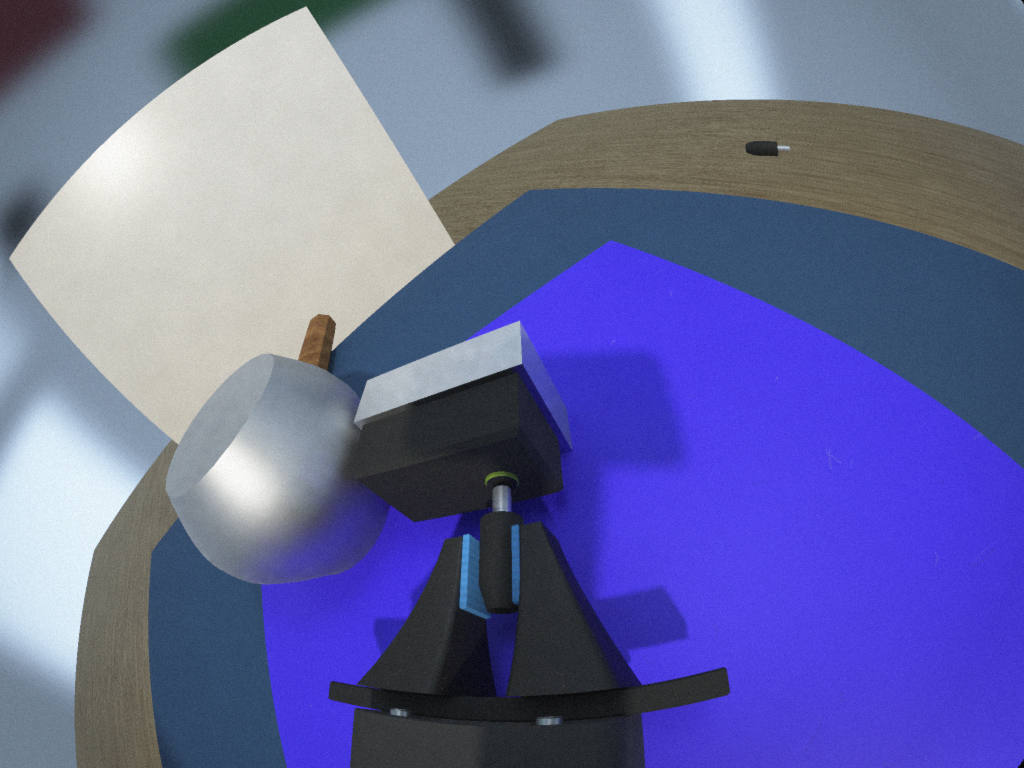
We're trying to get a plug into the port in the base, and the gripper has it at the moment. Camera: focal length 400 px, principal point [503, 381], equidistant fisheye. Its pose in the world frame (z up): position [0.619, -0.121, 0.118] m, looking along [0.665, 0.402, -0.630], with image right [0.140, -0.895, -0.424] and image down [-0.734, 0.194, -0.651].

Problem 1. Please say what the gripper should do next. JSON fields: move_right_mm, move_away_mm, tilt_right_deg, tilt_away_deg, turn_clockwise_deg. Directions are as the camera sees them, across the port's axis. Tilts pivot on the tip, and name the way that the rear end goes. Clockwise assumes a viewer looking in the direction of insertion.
{"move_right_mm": 0.0, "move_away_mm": 0.0, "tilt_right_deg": 0, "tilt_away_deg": 0, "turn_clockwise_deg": 0}
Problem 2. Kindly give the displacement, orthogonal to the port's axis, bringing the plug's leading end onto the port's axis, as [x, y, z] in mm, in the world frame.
[0.0, 0.0, 0.0]
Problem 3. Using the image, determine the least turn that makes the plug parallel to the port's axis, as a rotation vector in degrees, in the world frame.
[0, 0, 0]
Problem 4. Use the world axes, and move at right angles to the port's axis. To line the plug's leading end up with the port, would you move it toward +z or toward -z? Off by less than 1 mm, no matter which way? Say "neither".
neither
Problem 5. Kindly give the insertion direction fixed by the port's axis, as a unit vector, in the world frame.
[0.99, 0.15, 0.00]
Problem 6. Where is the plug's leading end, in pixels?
[501, 488]
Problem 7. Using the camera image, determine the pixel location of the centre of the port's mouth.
[501, 484]
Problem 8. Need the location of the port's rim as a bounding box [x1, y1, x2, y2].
[491, 478, 512, 489]
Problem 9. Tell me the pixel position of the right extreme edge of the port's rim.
[512, 484]
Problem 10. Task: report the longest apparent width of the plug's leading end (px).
13 px
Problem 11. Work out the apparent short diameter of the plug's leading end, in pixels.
7 px
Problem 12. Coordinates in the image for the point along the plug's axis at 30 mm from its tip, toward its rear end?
[502, 584]
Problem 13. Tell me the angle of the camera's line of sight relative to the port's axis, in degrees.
59°
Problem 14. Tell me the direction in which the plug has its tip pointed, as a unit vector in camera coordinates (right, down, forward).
[-0.01, -0.69, 0.72]
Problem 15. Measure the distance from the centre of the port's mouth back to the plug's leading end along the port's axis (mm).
1.3 mm
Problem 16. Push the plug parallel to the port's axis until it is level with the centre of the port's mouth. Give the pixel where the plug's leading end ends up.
[501, 484]
